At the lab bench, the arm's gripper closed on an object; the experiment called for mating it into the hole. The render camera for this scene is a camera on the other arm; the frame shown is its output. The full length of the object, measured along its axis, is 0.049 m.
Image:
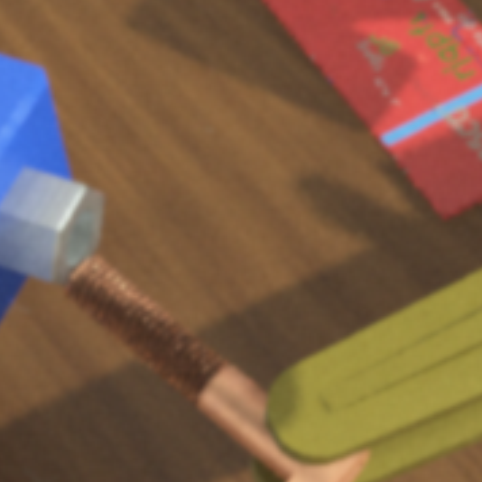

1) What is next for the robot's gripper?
Tilt the object's back end 20.2 degrees toward the top of the picture, pivoting on its tip. Move the object 5 mm toward the top of the picture and 2 mm to the near side. Then guide it straight in.
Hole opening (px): (80, 237)
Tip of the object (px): (81, 275)
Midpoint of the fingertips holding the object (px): (266, 459)
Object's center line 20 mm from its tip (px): (183, 360)
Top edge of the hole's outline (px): (89, 210)
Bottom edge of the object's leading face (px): (65, 296)
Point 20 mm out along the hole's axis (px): (204, 278)
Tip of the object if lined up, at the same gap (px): (88, 240)
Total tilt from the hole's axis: 20.3 degrees
